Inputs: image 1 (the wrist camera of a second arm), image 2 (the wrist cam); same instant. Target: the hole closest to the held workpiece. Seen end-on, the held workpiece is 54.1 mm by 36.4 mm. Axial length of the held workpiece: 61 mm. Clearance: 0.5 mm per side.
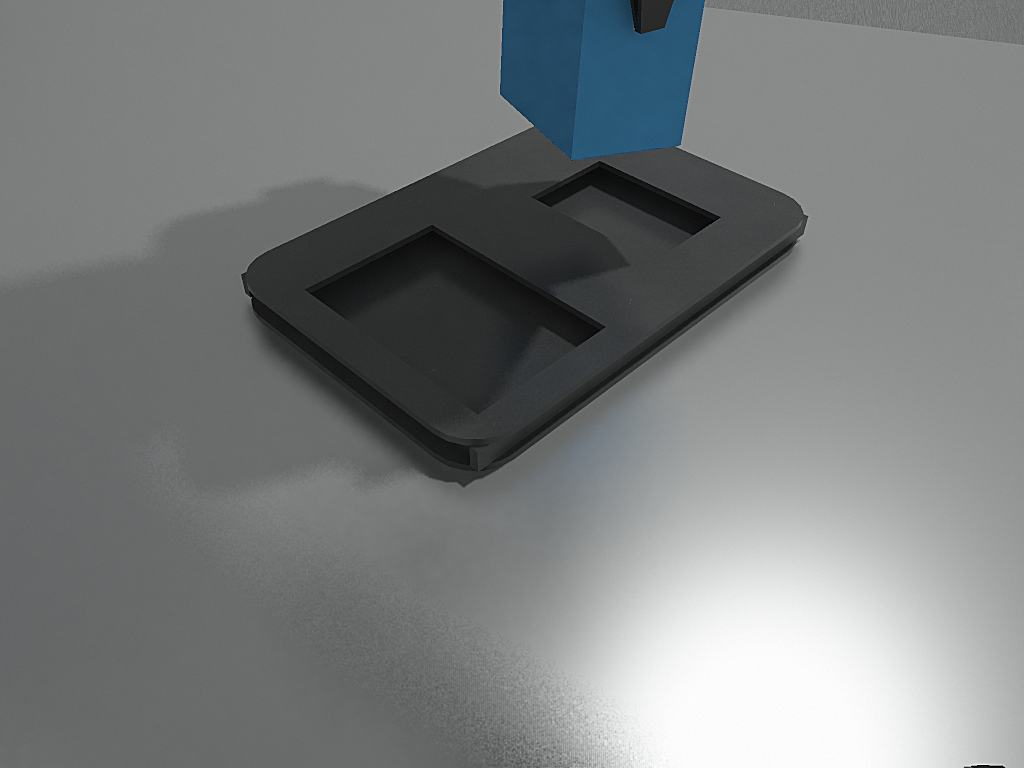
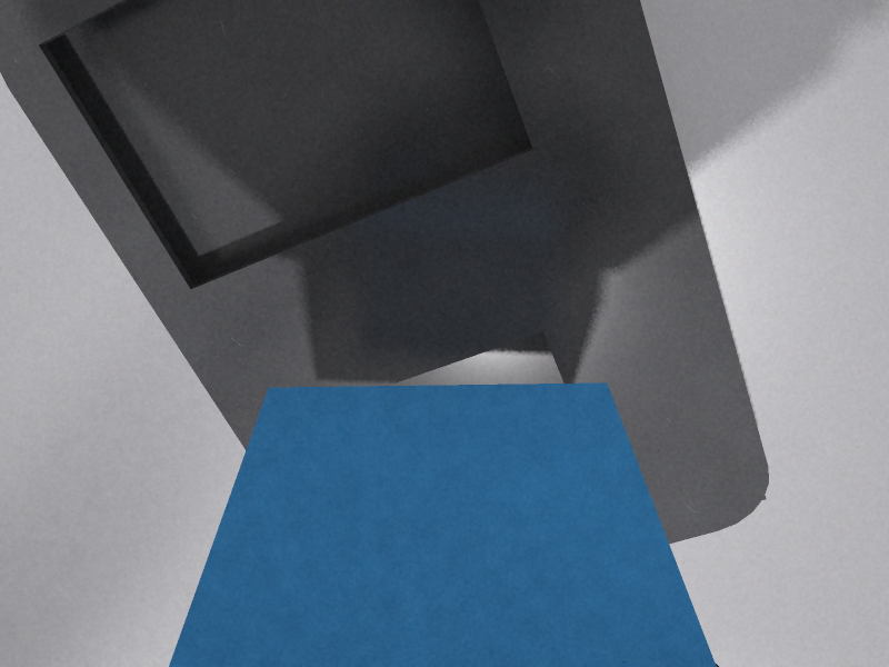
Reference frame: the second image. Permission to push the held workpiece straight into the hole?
Not yet. Tilt the held workpiece's tail end 4° left and 3° closer to the camera, pivoting on its leading end. Turn it 23° counterclockwise, as seen from its tail end. Move the held workpiece 3.2 mm right and 18.8 mm farther from the camera. Then guide it straight in.

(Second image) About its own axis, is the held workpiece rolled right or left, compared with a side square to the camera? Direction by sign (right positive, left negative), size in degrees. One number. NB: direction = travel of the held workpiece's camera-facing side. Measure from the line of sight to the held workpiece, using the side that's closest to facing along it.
0
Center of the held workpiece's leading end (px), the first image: [585, 120]
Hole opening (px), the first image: [624, 207]
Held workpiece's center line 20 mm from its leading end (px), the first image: [592, 56]
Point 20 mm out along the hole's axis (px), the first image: [630, 155]
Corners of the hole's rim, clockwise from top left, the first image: [530, 197], [599, 160], [721, 217], [654, 260]
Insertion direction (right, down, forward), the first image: [-0.01, 0.74, 0.68]
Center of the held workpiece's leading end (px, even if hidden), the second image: [439, 469]
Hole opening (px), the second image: [457, 437]
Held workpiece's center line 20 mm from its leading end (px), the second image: [440, 559]
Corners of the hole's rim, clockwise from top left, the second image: [316, 410], [543, 331], [596, 464], [385, 528]
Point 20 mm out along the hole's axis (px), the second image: [454, 493]
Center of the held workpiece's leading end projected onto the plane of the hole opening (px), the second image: [448, 366]
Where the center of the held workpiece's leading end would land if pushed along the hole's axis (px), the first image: [578, 220]

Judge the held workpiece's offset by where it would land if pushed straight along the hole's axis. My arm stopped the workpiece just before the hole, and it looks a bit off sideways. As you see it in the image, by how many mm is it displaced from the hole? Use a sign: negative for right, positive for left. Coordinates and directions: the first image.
+15.4 mm

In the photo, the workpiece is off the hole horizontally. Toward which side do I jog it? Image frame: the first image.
The right side
